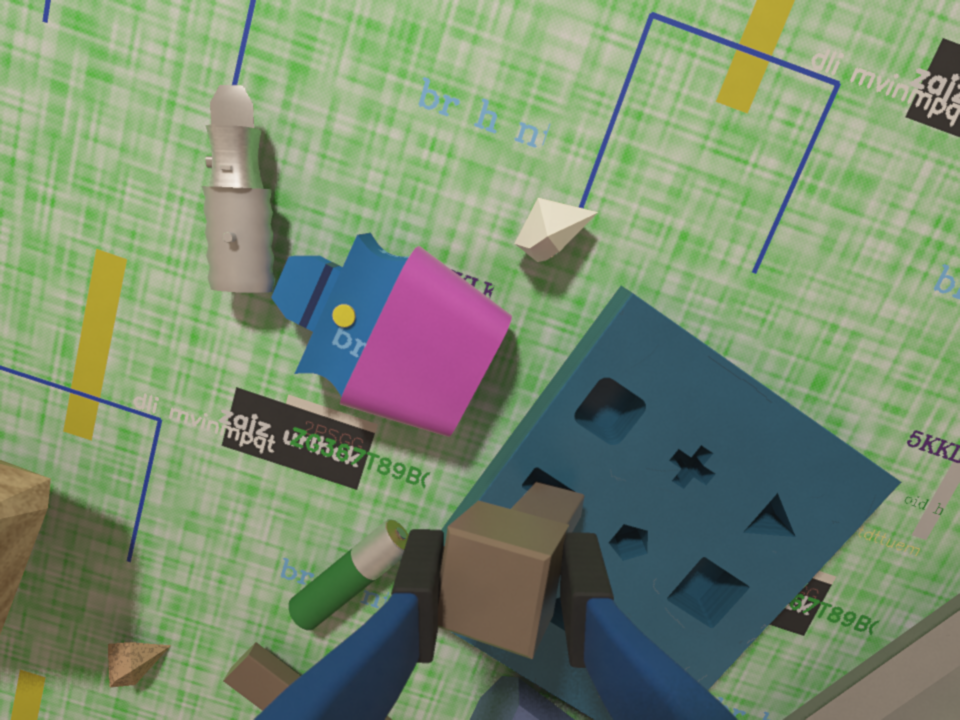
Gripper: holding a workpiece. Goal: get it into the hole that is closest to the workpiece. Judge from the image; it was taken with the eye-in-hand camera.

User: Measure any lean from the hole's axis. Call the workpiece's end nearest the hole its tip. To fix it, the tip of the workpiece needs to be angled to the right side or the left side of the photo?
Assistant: It needs to be angled to the left side.

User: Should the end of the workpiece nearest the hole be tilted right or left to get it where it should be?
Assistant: left

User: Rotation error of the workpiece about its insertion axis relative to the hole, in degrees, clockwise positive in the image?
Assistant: -26.4

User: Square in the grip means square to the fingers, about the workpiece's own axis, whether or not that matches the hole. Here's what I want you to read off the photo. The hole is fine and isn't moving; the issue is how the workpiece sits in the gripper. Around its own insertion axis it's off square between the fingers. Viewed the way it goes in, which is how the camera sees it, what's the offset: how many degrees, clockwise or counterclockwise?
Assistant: 8.9 degrees clockwise

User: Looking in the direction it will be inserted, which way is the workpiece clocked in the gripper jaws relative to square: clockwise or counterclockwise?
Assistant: Clockwise

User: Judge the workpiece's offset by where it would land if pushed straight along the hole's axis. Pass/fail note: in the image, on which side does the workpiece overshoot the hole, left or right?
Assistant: Right

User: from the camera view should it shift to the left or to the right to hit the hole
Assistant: to the left

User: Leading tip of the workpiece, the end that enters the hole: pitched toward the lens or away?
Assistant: Away

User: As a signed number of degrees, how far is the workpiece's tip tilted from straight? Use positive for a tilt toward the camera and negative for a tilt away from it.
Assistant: -12.3°
